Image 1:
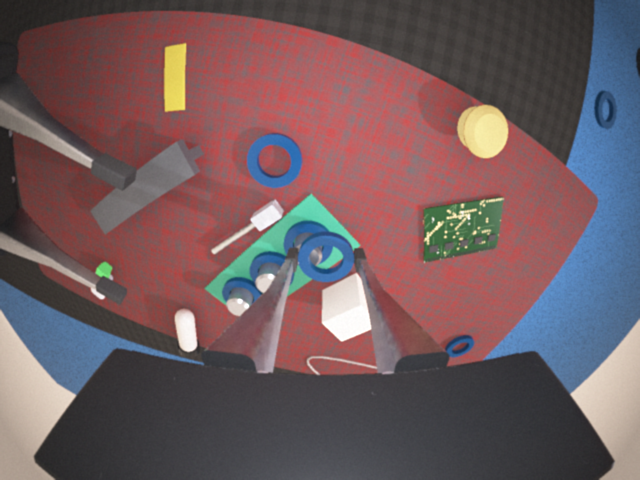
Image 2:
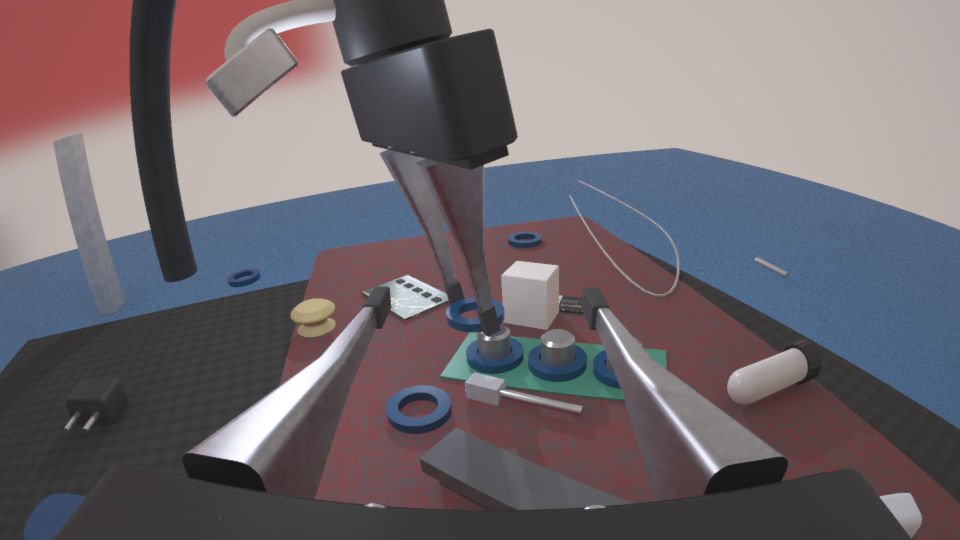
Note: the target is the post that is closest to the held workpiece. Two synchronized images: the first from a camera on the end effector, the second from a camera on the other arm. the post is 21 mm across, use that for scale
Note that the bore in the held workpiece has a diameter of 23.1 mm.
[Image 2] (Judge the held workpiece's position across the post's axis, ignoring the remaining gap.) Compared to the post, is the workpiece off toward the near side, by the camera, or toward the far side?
Toward the far side, 9.5 mm.
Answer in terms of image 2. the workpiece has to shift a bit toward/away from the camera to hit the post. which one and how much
toward, 9.5 mm
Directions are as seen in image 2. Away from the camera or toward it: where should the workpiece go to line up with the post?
Toward it
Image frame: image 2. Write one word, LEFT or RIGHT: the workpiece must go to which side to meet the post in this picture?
RIGHT
